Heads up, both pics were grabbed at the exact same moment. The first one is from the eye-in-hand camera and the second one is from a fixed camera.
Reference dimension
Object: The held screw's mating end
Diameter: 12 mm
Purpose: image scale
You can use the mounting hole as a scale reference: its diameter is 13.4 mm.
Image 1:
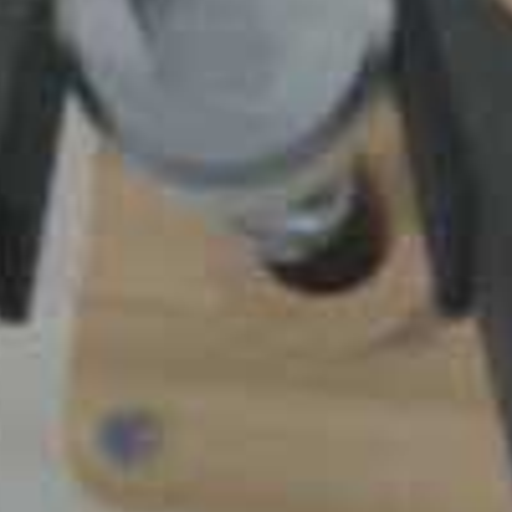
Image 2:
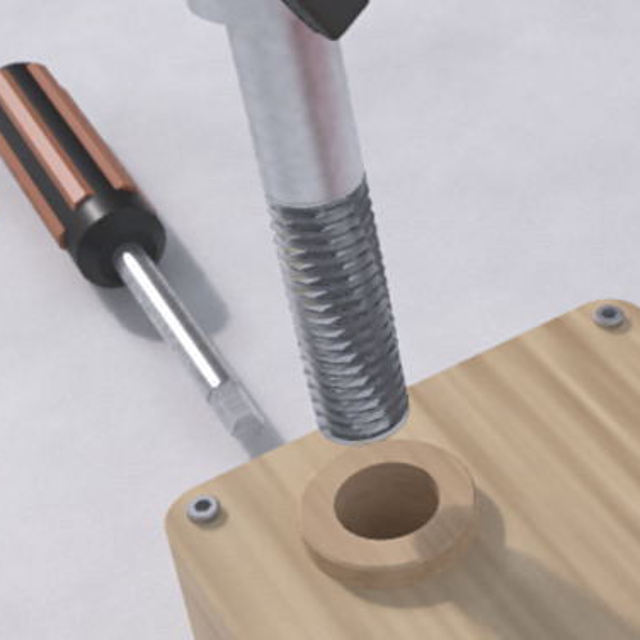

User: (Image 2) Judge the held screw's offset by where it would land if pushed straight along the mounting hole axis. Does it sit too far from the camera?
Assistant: Yes.
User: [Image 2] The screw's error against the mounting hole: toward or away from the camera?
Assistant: Away
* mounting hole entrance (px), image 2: x=387, y=500
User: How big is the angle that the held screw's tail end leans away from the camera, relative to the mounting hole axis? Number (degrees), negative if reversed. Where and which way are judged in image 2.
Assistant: +4
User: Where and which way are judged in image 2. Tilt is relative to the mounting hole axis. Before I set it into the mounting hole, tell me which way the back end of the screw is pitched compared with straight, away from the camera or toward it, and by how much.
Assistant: Away from the camera by 4°
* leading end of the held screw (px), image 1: x=281, y=185
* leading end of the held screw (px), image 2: x=363, y=417
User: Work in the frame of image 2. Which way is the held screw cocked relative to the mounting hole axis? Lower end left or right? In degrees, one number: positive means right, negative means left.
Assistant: +2
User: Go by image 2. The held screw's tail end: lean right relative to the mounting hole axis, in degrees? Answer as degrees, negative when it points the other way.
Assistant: -2
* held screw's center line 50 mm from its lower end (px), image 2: x=289, y=64
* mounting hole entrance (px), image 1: x=322, y=212
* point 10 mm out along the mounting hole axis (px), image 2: x=378, y=443
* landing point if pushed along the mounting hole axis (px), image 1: x=277, y=203
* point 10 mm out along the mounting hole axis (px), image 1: x=327, y=196
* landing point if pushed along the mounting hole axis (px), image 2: x=374, y=480
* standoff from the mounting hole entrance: 11.2 mm
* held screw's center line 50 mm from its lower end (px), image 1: x=244, y=73
